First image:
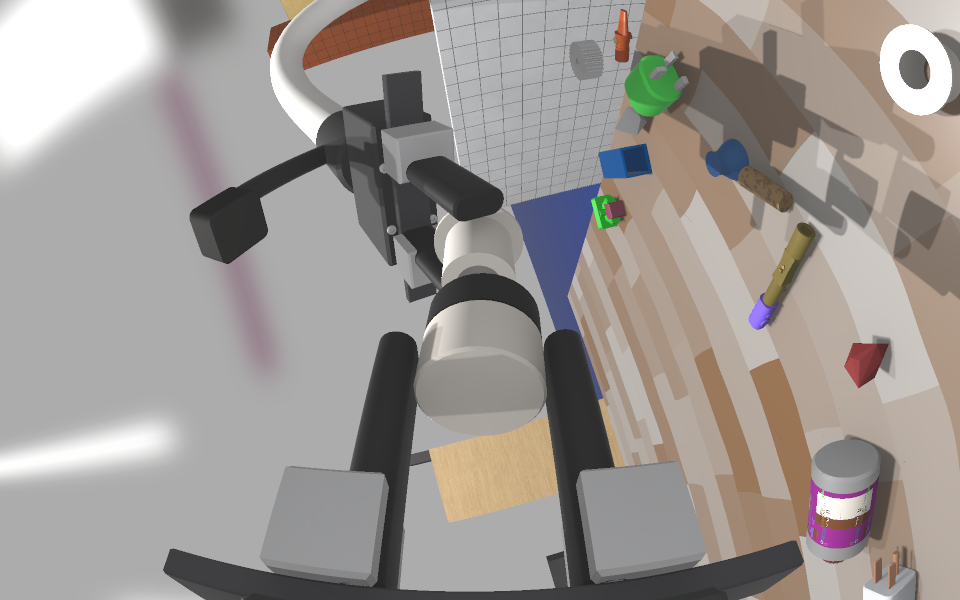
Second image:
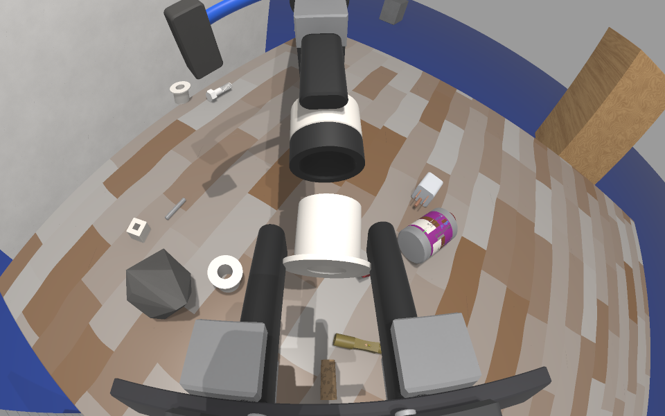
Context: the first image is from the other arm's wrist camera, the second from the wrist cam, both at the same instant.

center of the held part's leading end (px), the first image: (478, 283)
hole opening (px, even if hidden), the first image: (484, 319)
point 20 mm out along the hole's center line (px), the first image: (486, 284)
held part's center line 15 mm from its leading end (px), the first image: (478, 258)
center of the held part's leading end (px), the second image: (329, 207)
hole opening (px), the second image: (327, 166)
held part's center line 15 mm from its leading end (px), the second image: (328, 241)
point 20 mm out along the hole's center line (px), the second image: (329, 207)
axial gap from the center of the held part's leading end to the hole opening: 21.0 mm
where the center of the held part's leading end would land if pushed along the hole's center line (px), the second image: (327, 163)
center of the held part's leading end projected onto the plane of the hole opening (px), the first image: (475, 320)
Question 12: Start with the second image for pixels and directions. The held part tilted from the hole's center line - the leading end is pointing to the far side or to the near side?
far side
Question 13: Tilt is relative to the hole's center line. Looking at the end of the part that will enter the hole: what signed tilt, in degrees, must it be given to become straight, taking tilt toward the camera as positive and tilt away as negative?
2.7°
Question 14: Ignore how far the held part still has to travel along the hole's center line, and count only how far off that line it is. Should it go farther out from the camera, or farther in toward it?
Farther out from the camera, 2.6 mm.
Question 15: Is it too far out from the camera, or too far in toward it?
Too far in toward the camera, 2.6 mm.
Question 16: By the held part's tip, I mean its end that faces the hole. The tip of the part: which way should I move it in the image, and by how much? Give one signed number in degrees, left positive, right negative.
5.2°
